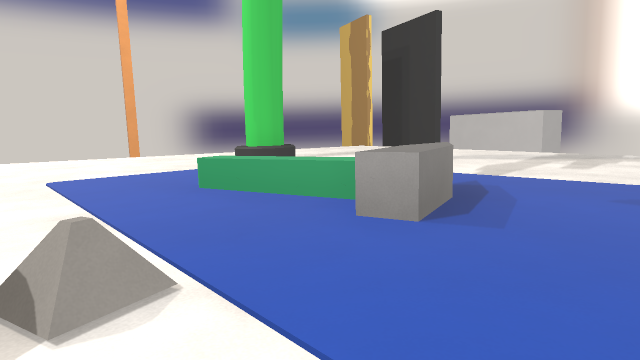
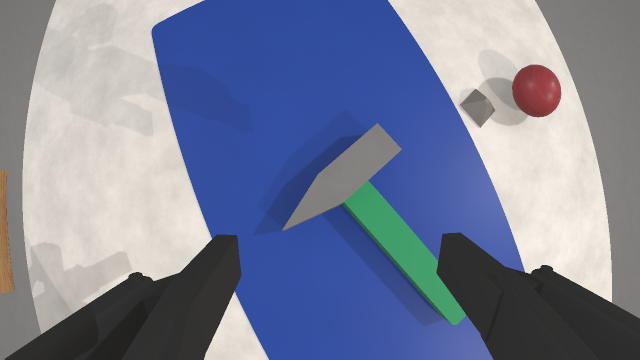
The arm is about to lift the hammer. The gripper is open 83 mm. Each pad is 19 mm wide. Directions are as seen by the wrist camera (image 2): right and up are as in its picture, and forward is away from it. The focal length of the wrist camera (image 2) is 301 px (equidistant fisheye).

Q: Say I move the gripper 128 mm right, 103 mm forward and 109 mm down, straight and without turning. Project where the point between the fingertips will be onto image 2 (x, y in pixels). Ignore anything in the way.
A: [472, 336]

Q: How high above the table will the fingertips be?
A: 24 mm

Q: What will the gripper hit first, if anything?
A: Nothing

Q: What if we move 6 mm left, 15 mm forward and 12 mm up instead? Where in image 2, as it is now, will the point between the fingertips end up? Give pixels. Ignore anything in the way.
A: [326, 224]

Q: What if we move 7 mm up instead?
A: [342, 242]

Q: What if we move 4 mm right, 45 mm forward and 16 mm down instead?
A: [343, 265]

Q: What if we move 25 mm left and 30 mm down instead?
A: [281, 325]

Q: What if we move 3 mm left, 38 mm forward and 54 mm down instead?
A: [329, 330]

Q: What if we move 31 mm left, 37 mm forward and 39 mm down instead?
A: [279, 308]

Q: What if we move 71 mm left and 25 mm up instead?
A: [172, 194]

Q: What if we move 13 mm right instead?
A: [374, 257]
